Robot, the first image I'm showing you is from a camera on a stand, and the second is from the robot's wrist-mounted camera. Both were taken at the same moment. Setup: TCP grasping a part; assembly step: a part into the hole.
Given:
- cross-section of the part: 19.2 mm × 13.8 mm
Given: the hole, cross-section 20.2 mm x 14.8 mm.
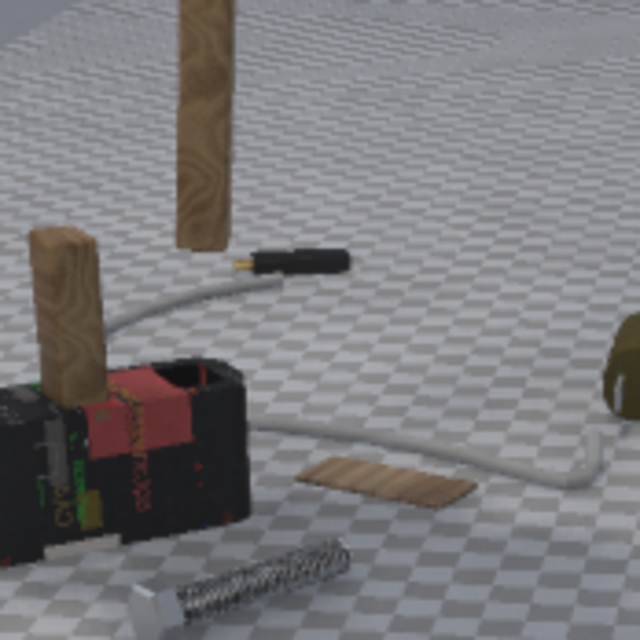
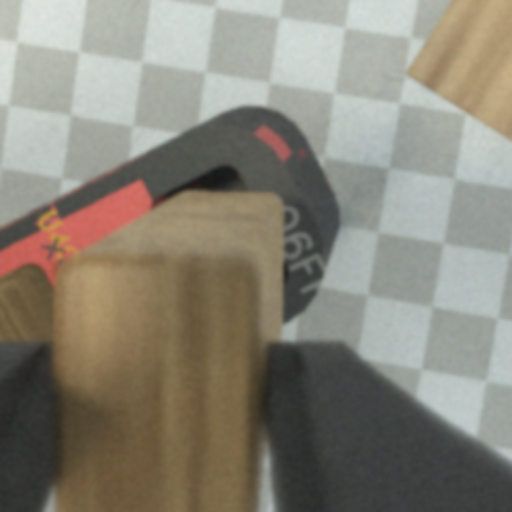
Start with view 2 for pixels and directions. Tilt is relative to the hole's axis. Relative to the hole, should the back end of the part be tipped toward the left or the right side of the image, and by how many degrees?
Toward the left side, 4 degrees

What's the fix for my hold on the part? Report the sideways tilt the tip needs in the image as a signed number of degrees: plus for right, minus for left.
4°

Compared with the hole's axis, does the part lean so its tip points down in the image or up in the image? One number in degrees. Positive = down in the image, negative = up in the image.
5

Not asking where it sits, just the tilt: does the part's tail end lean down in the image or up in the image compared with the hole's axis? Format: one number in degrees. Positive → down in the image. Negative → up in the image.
-5

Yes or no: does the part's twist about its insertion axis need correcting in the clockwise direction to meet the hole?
No

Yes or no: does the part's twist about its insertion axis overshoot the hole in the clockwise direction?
Yes

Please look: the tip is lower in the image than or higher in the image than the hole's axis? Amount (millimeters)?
higher, 2.7 mm

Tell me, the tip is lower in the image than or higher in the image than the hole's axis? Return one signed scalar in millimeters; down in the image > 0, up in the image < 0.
-2.7

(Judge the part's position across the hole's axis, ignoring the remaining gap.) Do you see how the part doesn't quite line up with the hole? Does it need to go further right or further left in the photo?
It needs to go further left.

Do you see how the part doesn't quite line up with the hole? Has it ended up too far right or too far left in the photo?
It's ended up too far right.
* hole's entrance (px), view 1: (188, 375)
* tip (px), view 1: (203, 246)
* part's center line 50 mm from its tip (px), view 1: (207, 53)
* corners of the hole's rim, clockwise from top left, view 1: (150, 370), (199, 362), (227, 380), (178, 389)
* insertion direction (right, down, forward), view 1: [0.02, 0.87, 0.49]
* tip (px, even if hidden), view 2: (227, 269)
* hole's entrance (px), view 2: (219, 241)
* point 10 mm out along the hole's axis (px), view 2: (209, 253)
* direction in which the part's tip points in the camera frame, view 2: [0.06, -0.04, 1.00]
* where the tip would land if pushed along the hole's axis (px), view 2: (258, 224)
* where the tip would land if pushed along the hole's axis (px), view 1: (210, 372)
